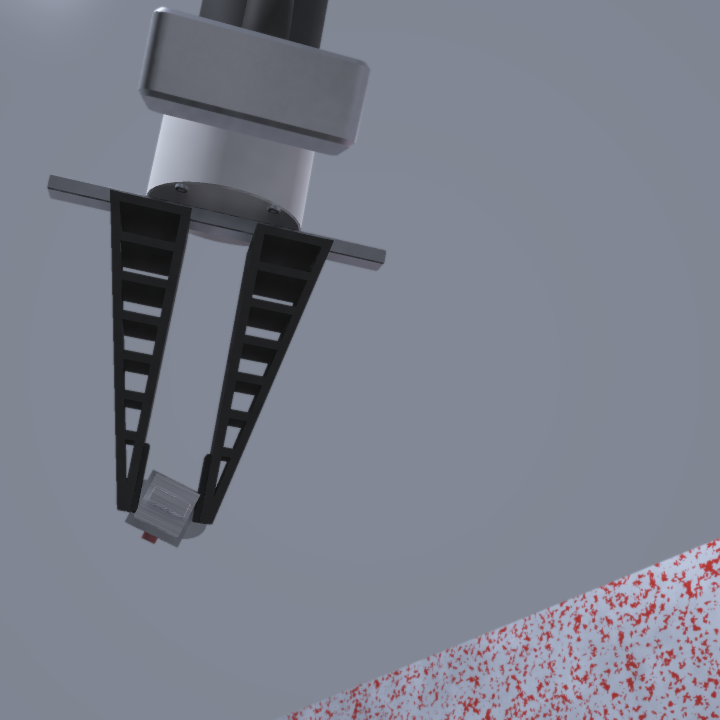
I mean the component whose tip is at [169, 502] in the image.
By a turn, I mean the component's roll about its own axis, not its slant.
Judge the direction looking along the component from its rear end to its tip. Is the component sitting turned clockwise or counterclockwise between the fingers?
Counterclockwise

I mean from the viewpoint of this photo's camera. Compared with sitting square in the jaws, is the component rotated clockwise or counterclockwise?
Clockwise

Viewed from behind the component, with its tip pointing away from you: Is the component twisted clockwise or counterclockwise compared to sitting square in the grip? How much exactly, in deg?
Counterclockwise, 17.1 deg
